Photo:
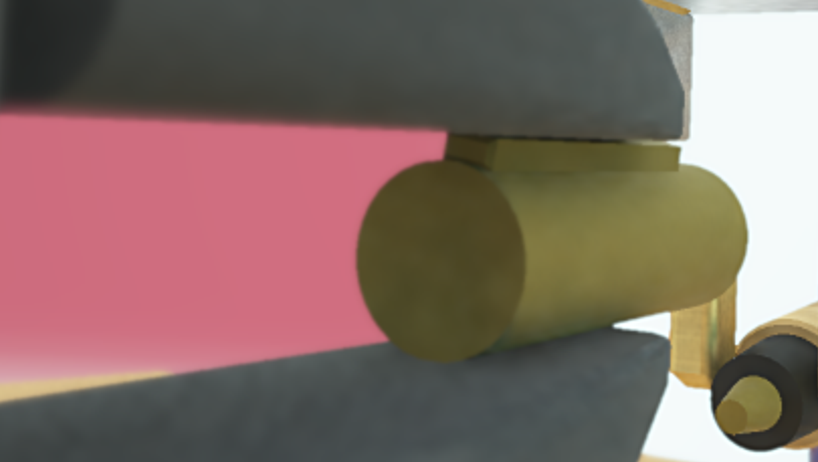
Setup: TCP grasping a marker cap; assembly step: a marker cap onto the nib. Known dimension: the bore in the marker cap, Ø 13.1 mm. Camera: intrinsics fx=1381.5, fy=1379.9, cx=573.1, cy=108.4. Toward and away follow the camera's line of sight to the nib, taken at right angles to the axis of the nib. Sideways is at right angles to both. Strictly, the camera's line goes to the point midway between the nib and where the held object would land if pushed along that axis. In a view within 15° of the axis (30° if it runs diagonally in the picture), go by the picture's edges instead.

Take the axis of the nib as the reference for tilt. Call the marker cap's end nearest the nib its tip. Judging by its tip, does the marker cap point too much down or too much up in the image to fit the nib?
down

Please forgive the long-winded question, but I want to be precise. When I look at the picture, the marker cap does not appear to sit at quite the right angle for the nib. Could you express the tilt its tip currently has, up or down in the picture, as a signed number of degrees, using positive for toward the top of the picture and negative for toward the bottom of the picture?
-2°

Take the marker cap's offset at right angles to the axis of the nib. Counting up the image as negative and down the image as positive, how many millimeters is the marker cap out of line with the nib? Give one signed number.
-19.9 mm

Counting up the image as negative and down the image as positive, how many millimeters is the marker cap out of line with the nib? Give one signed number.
-19.9 mm
